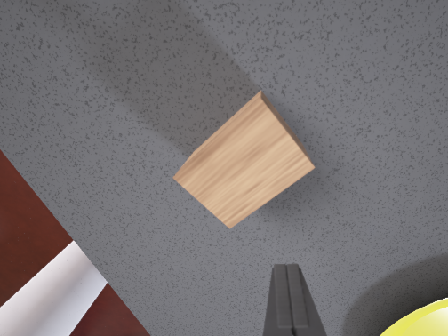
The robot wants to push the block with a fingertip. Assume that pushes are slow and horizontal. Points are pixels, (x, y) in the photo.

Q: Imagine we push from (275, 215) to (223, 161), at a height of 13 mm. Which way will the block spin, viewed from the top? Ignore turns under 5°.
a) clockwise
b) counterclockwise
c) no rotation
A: a
